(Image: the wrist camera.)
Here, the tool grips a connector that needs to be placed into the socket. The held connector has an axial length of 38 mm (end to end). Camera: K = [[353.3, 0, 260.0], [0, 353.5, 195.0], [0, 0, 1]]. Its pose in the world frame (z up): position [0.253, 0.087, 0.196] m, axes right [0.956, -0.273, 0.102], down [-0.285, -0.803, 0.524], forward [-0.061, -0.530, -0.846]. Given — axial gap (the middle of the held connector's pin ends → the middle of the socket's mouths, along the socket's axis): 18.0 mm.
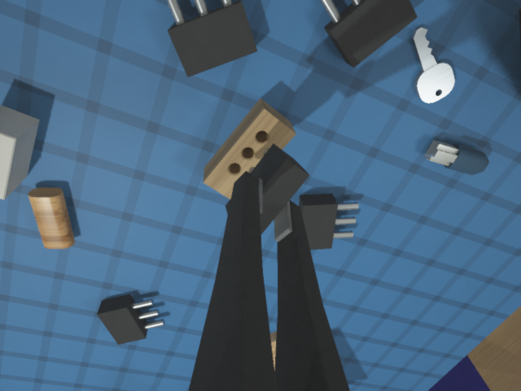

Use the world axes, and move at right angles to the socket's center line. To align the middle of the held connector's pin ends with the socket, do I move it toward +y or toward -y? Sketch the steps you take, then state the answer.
Move to the right ≈ -0.9 mm, along [0.99, -0.14, 0.00]
Move further from the camera ≈ -1.7 mm, along [-0.14, -0.99, 0.00]
y: -0.9 × -0.14 + -1.7 × -0.99 = 1.8 mm
Answer: +y

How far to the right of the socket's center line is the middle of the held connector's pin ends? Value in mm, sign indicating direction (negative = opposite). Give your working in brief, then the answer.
Leading end at (253, 171), socket at (248, 153)
Gap along the axis ≈ 18.0 mm
Pushed straight in, it lands at (250, 155)
Its miss has a component of 1.6 px to the right
Scale that way ≈ 1.81 px/mm
Offset = 1.6 / 1.81 = 0.9 mm
Answer: 0.9

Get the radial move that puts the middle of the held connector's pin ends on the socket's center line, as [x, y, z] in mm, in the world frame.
[-0.7, 1.8, 0.0]

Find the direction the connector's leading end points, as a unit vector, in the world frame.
[-0.14, -0.10, -0.98]

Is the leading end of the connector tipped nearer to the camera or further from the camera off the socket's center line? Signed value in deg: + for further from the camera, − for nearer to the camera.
7

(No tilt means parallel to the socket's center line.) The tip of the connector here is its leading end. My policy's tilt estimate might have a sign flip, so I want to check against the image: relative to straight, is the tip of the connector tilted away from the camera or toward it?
The tip is tilted away from the camera.

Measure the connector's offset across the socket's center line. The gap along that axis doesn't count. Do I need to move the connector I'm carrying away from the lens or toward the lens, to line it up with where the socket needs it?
I need to move it toward the lens.

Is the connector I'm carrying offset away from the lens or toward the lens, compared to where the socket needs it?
It's offset away from the lens.

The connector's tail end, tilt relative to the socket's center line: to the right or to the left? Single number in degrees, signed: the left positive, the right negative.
-7

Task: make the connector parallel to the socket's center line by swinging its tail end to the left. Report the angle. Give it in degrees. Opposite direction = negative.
7

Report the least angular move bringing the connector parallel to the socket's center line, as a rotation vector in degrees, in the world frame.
[6, -8, 0]

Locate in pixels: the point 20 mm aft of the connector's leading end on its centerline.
(261, 185)

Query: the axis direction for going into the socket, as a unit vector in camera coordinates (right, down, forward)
[-0.10, -0.52, 0.85]

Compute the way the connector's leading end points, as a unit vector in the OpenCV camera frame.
[-0.21, -0.39, 0.90]

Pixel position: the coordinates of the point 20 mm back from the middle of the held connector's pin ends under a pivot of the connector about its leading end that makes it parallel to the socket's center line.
(256, 191)
